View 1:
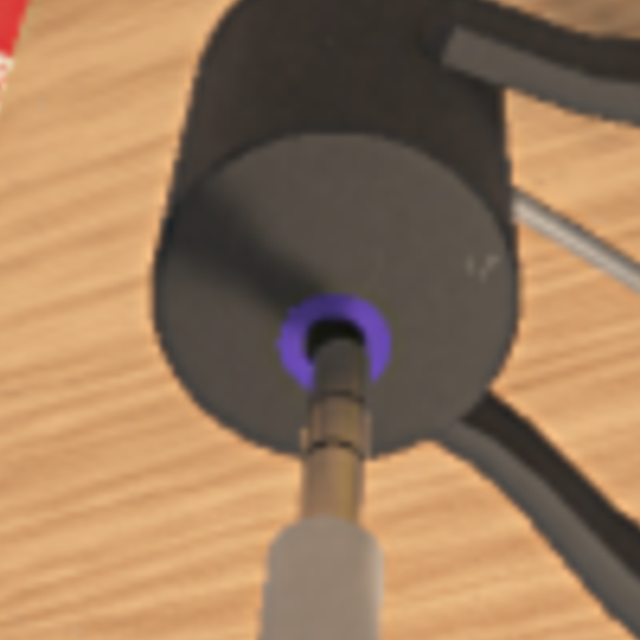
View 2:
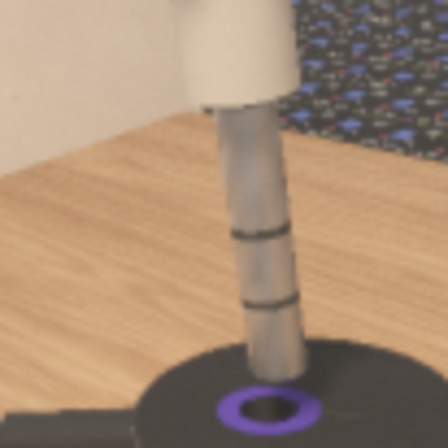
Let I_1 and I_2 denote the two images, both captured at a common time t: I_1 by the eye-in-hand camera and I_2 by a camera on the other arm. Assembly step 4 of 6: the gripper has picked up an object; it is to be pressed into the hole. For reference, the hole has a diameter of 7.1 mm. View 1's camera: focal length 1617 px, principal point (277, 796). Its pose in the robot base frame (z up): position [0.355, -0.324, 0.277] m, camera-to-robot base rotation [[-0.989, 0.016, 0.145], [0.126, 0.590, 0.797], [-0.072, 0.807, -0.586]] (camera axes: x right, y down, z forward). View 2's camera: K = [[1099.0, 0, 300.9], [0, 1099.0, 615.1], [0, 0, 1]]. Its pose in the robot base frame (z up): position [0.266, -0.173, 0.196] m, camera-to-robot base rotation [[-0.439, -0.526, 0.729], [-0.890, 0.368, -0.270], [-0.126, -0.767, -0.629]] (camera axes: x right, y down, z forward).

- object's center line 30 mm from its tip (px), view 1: (325, 560)
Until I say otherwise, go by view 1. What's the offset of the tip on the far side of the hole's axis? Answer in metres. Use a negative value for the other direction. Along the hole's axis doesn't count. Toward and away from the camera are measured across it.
-0.0011
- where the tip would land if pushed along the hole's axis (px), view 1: (344, 336)
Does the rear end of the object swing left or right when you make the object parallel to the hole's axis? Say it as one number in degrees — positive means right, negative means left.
1
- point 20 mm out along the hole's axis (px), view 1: (328, 451)
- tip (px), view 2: (280, 375)
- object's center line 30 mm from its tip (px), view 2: (243, 90)
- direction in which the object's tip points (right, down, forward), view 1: [0.08, -0.79, 0.60]
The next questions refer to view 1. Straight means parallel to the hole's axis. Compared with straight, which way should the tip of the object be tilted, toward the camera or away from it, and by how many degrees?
Away from the camera, 6°
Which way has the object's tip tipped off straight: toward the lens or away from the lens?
Toward the lens, by 6°.
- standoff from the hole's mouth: 0.0046 m
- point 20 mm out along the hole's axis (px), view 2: (266, 236)
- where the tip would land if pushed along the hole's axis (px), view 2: (280, 411)
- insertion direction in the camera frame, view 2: [0.00, 0.79, 0.61]
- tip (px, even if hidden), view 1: (343, 359)
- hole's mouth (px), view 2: (269, 409)
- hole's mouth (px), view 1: (334, 345)
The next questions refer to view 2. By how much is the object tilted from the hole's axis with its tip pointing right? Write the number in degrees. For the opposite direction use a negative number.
6
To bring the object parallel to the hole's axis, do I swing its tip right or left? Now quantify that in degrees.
left, 6 degrees
